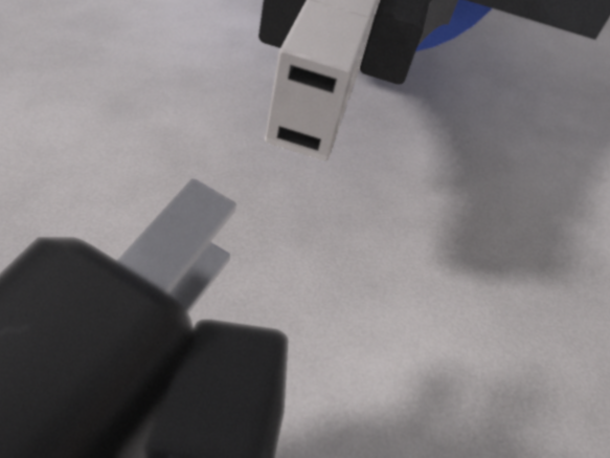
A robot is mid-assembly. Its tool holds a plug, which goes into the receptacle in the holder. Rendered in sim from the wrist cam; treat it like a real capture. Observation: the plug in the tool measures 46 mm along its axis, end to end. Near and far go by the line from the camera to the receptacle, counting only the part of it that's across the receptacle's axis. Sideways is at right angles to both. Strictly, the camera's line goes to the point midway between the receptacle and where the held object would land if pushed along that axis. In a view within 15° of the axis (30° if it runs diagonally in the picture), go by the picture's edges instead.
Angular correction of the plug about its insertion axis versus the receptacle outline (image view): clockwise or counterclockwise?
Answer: counterclockwise
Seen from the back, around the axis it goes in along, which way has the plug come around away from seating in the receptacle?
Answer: Clockwise
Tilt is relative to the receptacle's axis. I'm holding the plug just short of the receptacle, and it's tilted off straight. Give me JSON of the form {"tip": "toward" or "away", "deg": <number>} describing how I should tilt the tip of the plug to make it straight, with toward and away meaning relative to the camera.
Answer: {"tip": "away", "deg": 10}
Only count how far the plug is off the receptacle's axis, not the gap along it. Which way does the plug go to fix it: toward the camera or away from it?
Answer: Away from the camera, 1 mm.
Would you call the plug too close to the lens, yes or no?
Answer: Yes
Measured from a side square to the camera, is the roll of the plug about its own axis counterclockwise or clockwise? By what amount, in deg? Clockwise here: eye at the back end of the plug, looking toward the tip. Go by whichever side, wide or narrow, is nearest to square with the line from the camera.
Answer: counterclockwise, 18°
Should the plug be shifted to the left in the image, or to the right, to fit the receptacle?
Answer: It should be shifted to the right.
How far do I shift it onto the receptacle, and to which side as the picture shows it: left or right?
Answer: 5 mm to the right
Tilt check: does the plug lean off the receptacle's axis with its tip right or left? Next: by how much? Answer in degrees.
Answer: right, 12°
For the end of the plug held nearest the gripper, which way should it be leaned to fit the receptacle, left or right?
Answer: right
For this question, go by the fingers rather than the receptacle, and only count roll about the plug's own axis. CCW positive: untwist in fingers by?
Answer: +10°
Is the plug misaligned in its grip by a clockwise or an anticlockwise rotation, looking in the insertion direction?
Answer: Clockwise
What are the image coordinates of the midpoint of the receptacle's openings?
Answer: [305, 110]
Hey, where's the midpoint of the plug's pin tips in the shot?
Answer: [213, 220]
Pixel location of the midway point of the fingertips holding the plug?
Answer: [84, 344]
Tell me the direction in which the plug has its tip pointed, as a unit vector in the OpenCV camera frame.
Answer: [0.48, -0.68, 0.56]
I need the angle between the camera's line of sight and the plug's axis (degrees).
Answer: 64°
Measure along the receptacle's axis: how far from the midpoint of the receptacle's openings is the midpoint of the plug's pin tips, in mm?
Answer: 30 mm
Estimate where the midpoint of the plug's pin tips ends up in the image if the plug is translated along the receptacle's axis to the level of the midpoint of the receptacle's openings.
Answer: [277, 91]
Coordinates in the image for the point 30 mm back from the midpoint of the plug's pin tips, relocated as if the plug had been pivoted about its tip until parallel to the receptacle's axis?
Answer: [102, 445]
